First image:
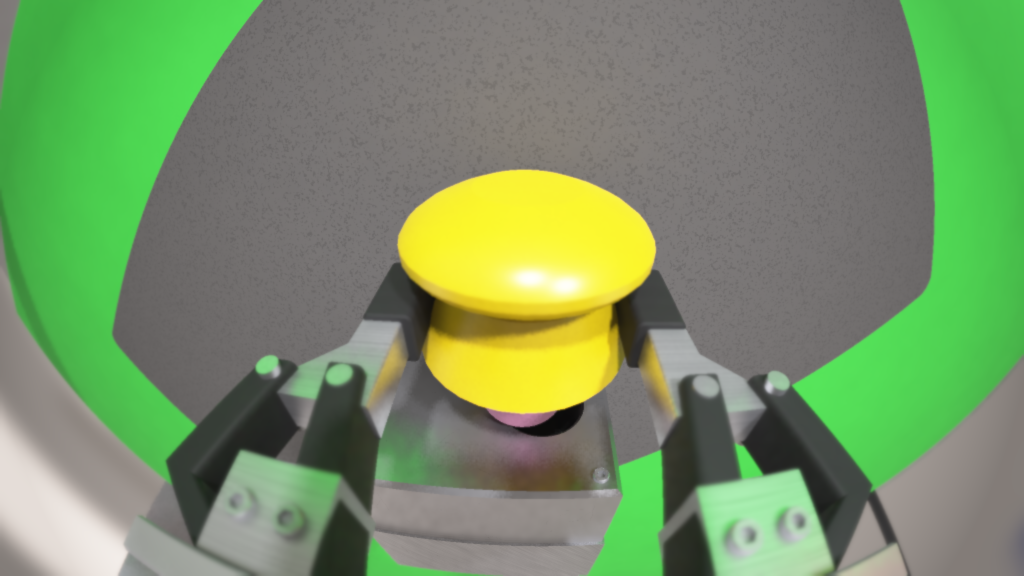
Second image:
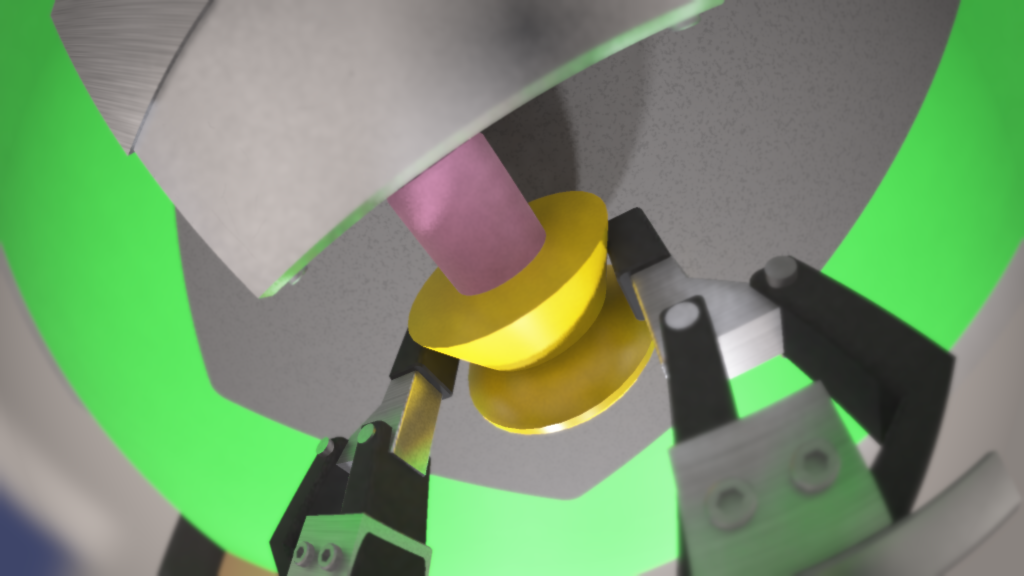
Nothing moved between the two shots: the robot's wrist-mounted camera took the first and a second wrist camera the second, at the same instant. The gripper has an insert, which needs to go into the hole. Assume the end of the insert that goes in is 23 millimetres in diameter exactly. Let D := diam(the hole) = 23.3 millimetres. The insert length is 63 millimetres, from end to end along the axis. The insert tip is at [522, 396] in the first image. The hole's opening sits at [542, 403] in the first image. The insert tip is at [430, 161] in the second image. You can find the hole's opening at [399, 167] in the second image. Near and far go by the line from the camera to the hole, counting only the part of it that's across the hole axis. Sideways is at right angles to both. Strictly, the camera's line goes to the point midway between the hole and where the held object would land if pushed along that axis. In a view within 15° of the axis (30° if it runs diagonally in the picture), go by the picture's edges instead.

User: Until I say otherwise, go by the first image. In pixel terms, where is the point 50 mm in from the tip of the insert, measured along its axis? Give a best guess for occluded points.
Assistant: [526, 242]
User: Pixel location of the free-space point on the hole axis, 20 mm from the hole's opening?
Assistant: [544, 354]
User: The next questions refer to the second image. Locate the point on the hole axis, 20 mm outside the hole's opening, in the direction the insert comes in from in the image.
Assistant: [457, 239]
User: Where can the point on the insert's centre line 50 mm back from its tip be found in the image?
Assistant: [552, 332]
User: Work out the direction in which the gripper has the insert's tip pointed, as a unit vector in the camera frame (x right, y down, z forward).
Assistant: [-0.52, -0.72, -0.46]
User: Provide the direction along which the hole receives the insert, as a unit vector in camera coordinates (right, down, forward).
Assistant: [-0.55, -0.69, -0.48]
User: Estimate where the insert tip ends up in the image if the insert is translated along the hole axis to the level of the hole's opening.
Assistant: [421, 150]
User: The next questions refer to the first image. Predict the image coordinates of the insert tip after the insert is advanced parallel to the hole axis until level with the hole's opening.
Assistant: [522, 403]
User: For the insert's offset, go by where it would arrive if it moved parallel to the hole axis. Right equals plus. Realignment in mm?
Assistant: 6 mm
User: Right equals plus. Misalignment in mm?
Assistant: -6 mm
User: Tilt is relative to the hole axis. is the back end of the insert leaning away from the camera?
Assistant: no
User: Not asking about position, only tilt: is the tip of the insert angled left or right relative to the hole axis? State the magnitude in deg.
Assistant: Left, 2 deg
